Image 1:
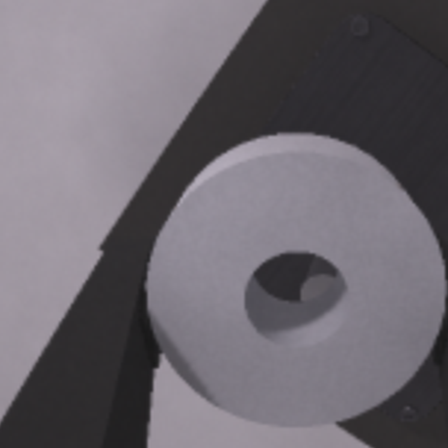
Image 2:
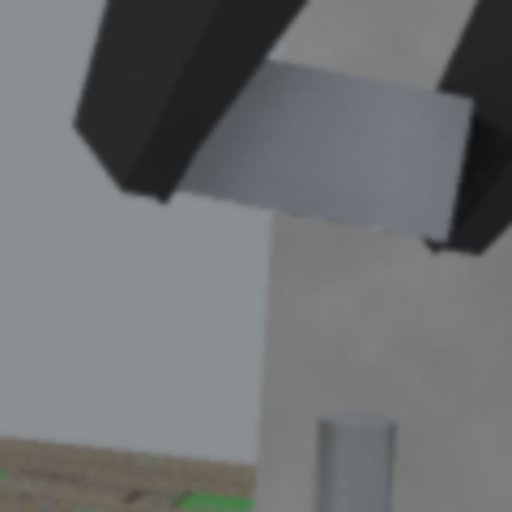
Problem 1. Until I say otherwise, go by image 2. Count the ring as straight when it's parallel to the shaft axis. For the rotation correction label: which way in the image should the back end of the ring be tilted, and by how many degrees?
Left, 7°
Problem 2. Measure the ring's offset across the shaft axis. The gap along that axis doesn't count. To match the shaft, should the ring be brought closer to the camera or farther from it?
Closer
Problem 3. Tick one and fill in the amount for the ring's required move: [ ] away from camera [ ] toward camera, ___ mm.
Toward camera, 13 mm
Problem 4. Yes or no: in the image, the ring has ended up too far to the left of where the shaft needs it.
Yes
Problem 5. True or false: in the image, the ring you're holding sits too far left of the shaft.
True
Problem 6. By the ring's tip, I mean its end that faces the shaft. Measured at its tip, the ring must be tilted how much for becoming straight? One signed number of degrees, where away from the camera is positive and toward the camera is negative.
+8°
